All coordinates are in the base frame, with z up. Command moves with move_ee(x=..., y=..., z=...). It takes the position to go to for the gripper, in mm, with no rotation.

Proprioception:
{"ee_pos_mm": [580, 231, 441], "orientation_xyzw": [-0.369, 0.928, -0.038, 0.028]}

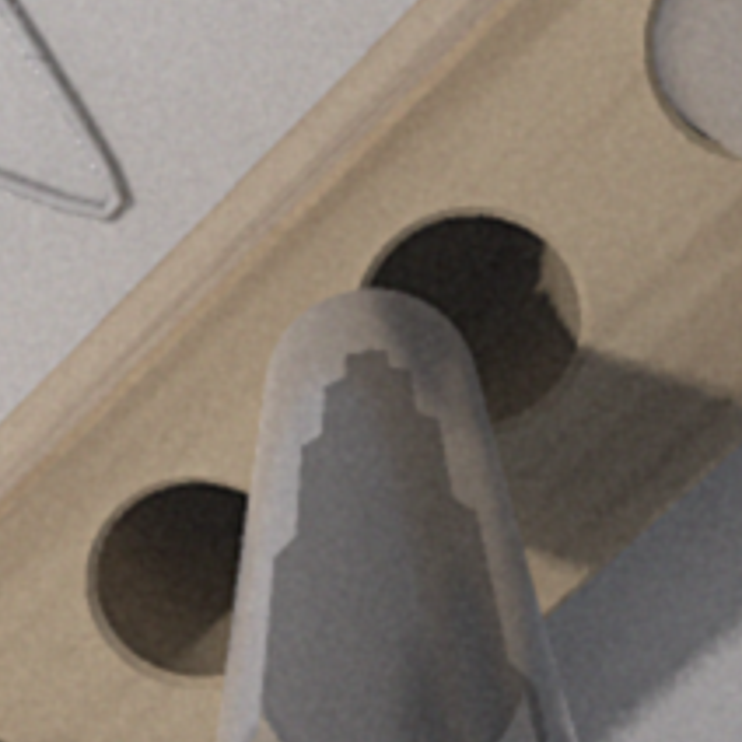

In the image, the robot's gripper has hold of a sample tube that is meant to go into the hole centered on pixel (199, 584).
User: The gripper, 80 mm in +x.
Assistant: move_ee(x=660, y=231, z=441)
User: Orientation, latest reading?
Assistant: [-0.369, 0.928, -0.038, 0.028]
